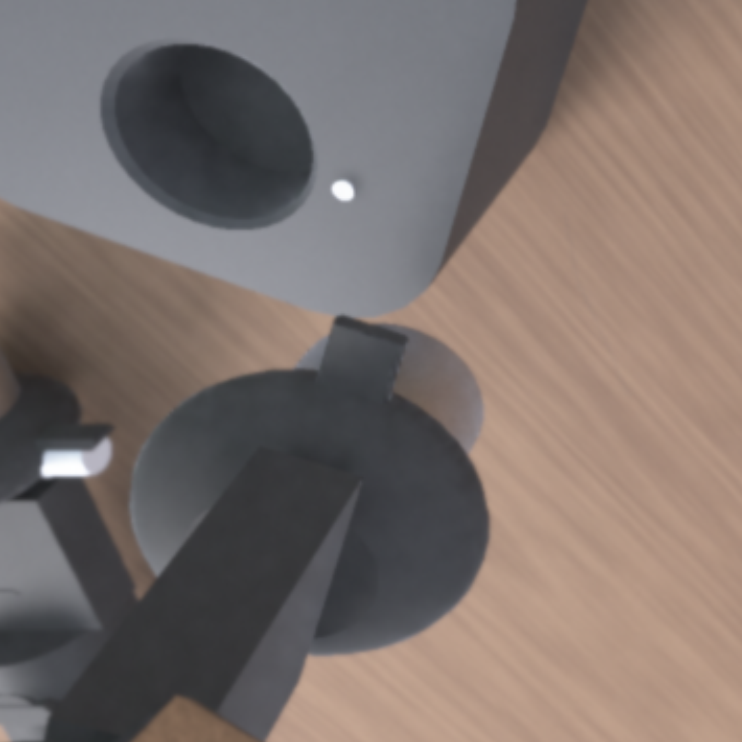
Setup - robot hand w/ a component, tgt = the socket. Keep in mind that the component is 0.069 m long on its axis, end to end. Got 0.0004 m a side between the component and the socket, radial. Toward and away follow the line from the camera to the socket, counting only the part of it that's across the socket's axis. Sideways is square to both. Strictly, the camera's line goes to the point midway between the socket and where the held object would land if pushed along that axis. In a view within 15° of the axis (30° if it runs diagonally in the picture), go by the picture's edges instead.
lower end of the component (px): (393, 397)
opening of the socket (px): (209, 138)
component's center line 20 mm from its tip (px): (300, 540)
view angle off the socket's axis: 41.2 deg
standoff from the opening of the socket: 8.4 mm
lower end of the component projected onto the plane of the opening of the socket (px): (428, 346)

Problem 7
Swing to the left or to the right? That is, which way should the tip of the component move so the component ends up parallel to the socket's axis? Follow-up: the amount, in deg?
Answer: right, 0.5 deg

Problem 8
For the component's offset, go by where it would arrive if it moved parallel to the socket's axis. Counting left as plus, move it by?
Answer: 28.7 mm

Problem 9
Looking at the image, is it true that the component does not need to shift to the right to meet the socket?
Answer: Yes

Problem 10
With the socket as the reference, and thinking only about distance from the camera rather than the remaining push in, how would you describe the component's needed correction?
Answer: Closer to the camera

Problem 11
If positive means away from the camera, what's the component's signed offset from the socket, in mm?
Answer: +4.5 mm

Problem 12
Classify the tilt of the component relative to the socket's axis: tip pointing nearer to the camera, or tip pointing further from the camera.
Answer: further

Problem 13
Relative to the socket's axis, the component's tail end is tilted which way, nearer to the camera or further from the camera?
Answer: nearer
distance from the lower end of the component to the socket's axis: 29.0 mm
